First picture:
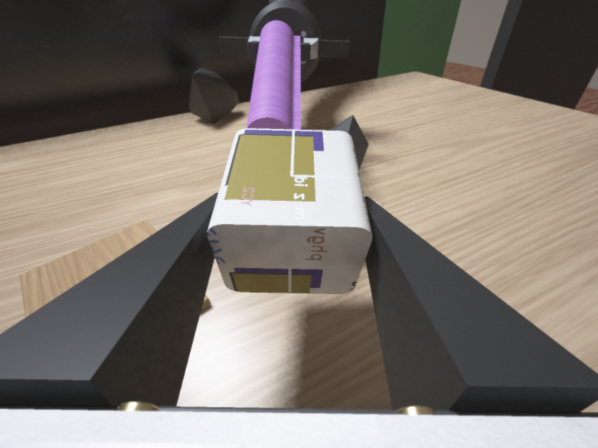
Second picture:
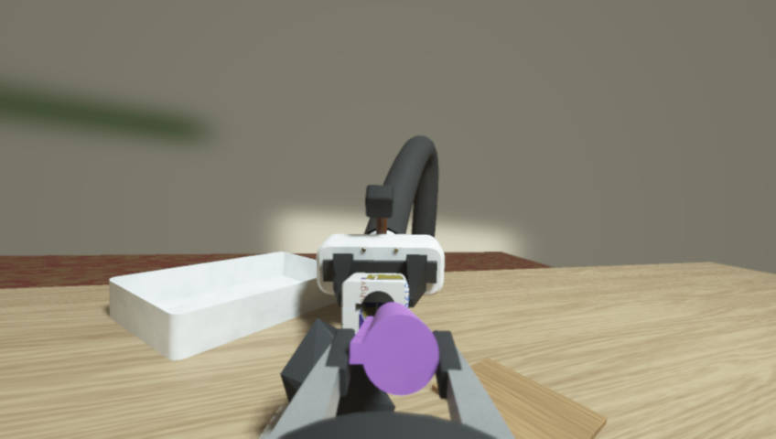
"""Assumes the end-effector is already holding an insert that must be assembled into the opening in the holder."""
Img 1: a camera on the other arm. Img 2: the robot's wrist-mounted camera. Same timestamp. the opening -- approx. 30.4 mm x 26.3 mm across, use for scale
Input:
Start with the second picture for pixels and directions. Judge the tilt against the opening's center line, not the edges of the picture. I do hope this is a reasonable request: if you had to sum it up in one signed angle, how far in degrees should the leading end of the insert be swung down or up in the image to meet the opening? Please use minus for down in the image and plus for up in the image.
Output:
+8°
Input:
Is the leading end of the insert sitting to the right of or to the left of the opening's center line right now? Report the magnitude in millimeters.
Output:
Right, 10.9 mm
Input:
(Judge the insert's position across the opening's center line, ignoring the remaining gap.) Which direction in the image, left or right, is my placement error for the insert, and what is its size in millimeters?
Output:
Right, 10.9 mm
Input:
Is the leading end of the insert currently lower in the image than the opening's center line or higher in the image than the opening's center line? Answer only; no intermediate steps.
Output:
Lower
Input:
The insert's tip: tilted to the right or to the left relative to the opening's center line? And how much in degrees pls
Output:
Left, 1 degree
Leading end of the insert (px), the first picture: (269, 137)
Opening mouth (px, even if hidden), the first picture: (287, 169)
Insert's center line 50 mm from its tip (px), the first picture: (273, 85)
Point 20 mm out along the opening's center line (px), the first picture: (289, 144)
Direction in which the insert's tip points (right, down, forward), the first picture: [0.00, 0.84, -0.54]
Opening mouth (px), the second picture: (378, 308)
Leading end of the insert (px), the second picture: (393, 322)
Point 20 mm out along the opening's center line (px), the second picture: (377, 314)
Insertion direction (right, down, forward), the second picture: [0.02, 0.06, 1.00]
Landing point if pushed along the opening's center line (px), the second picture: (393, 312)
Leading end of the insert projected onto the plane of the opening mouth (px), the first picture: (264, 173)
